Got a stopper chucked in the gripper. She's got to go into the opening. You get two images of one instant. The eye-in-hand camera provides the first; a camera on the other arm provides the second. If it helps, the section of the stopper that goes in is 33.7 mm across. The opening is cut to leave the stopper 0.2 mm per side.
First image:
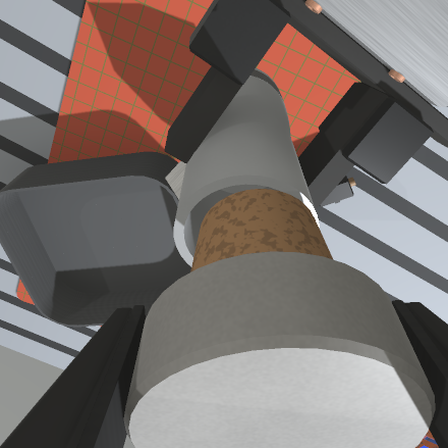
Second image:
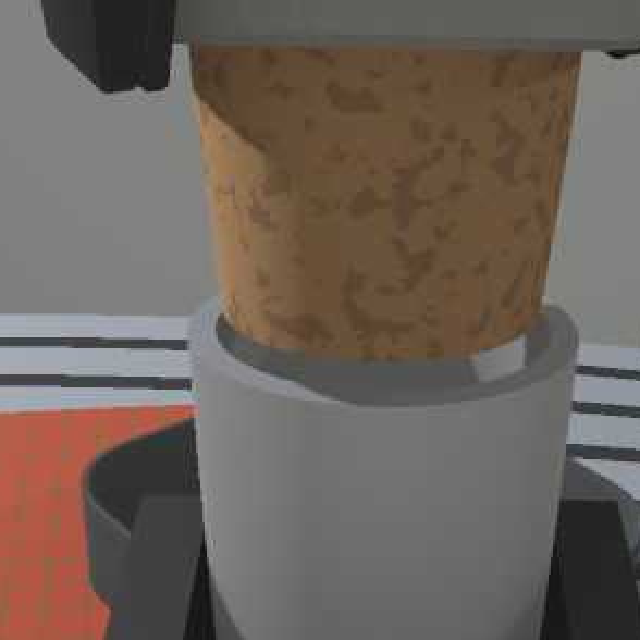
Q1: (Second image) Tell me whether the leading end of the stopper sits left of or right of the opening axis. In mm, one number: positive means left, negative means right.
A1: 0.3
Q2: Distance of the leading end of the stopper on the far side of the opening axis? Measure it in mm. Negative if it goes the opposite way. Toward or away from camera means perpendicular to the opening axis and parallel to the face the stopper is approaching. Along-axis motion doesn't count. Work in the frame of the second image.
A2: -4.4
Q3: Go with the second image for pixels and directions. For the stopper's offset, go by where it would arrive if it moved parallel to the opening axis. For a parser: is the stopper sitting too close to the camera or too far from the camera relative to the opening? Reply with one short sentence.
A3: It is too close to the camera.
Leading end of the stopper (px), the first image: (258, 236)
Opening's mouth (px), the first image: (246, 235)
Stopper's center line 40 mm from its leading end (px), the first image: (277, 419)
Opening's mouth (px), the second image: (383, 320)
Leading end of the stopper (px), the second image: (380, 298)
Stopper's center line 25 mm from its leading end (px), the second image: (385, 40)
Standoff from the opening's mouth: 4.0 mm
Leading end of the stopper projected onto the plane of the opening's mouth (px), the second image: (380, 336)
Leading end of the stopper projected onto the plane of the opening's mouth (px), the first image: (257, 225)
